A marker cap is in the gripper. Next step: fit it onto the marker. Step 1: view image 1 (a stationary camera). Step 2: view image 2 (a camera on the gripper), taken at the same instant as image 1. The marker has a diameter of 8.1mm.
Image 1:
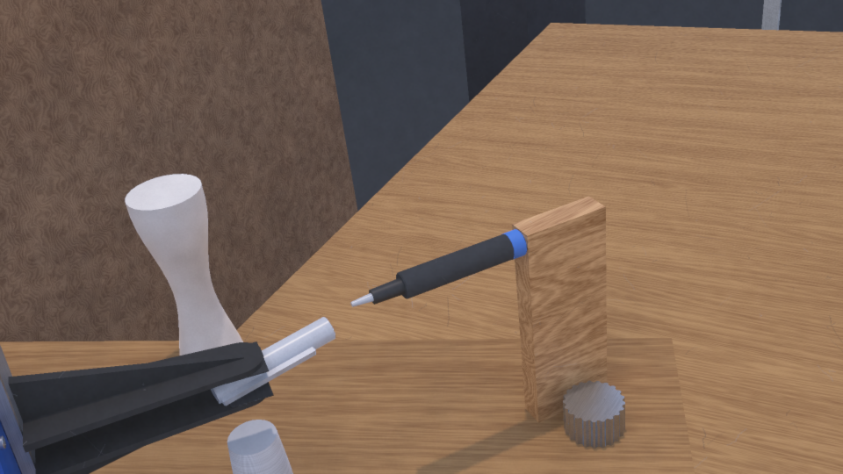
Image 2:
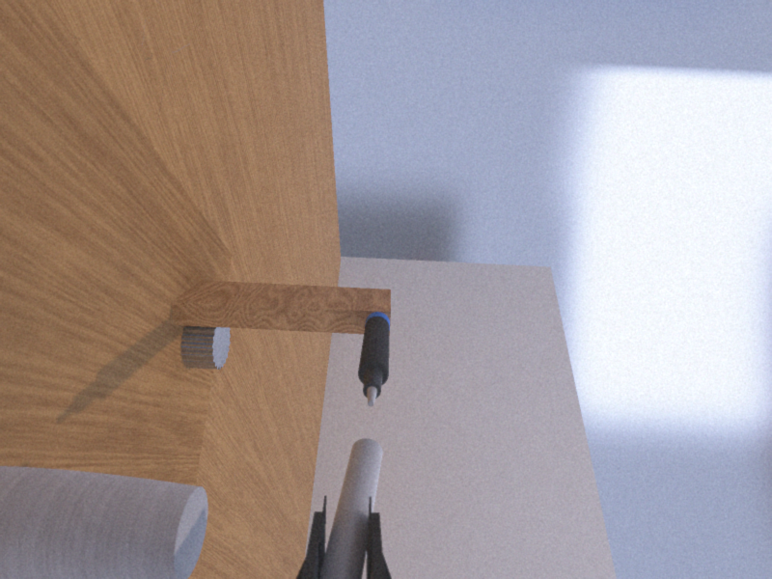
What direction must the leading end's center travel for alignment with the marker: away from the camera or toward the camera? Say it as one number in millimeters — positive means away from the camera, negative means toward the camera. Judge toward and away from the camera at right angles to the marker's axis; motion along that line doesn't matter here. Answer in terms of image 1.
8.3
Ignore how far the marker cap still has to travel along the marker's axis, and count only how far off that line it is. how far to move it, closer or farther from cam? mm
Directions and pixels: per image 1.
farther, 8.3 mm
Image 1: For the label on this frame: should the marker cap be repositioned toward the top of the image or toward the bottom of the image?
Top
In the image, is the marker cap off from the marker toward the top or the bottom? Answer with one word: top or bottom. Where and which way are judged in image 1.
bottom
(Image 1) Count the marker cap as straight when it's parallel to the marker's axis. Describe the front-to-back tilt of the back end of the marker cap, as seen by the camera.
Leaning toward the camera
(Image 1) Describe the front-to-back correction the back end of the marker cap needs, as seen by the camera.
Leaning away from the camera
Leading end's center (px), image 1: (329, 327)
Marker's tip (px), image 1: (351, 304)
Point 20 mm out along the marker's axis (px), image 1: (311, 319)
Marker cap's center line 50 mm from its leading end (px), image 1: (229, 383)
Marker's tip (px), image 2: (370, 403)
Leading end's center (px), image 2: (367, 450)
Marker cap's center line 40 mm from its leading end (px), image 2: (347, 546)
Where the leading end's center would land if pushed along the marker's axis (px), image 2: (369, 427)
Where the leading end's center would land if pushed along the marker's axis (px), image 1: (360, 315)
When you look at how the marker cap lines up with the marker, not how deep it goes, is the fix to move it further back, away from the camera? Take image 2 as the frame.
No
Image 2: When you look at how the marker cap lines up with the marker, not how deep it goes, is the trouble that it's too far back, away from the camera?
Yes
